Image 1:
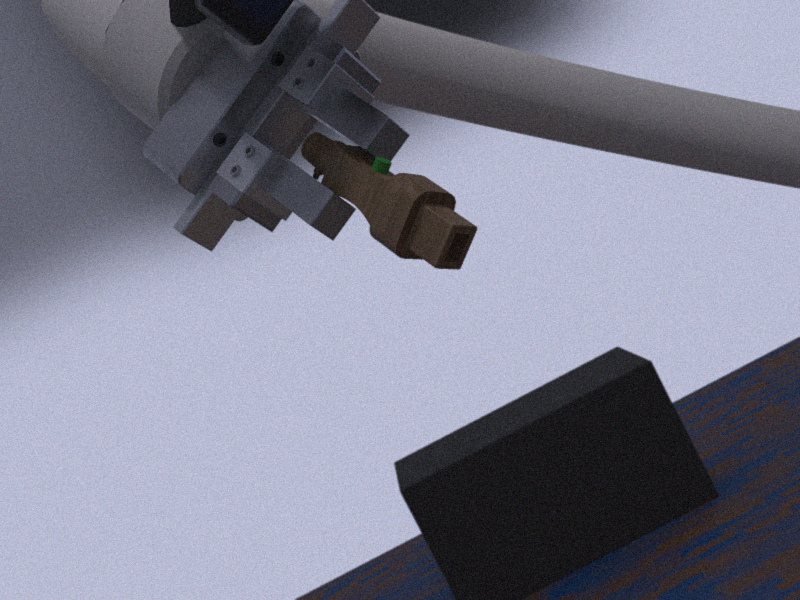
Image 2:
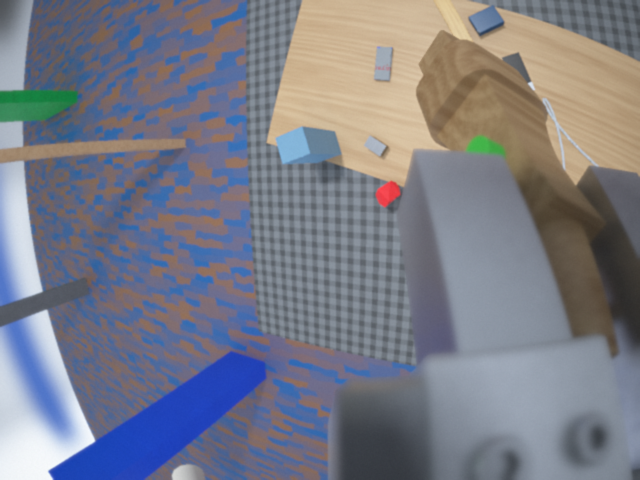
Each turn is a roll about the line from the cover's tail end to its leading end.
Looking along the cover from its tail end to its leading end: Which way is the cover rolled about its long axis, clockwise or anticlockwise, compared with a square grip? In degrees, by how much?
21 degrees clockwise
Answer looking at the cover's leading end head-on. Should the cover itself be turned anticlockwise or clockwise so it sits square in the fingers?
Clockwise
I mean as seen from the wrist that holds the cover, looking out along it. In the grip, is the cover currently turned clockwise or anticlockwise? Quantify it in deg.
21 degrees clockwise
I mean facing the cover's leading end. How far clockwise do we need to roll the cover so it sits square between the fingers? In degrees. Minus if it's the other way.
21
